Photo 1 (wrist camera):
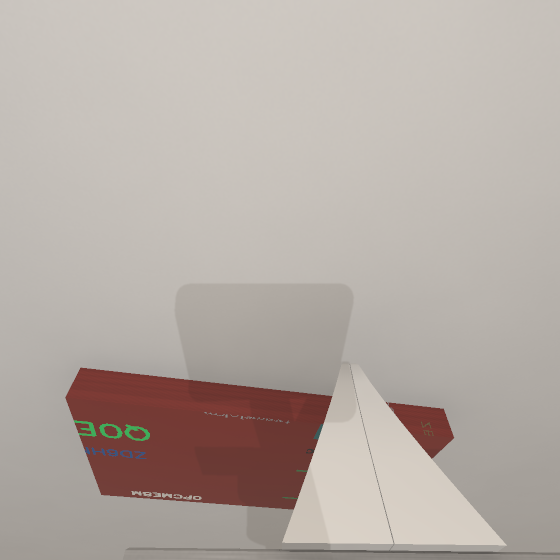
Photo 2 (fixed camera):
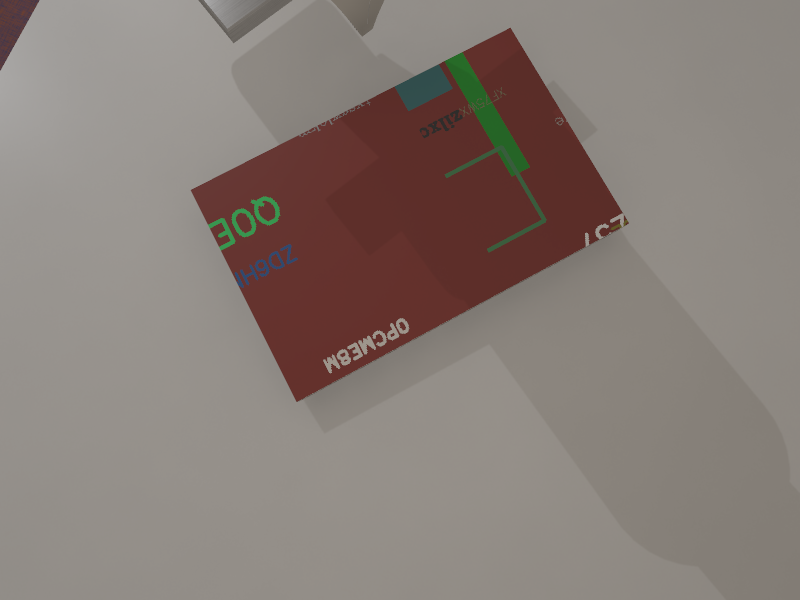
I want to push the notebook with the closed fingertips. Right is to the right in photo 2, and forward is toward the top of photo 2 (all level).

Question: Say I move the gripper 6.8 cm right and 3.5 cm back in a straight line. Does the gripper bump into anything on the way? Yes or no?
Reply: Yes
